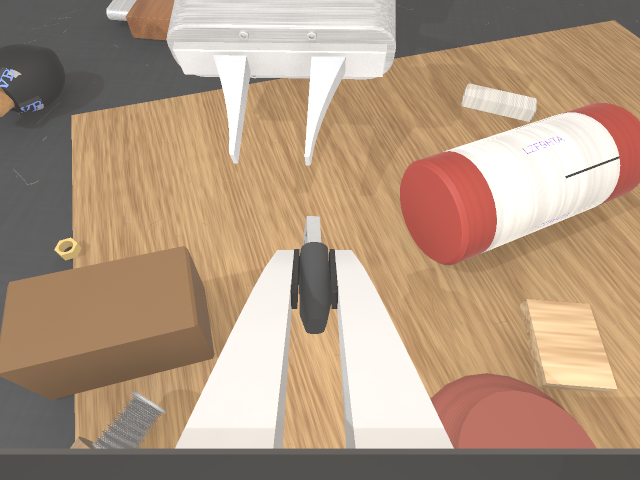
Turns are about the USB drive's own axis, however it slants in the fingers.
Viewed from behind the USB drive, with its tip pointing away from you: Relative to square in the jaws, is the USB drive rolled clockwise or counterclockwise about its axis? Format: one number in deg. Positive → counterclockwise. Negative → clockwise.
-6
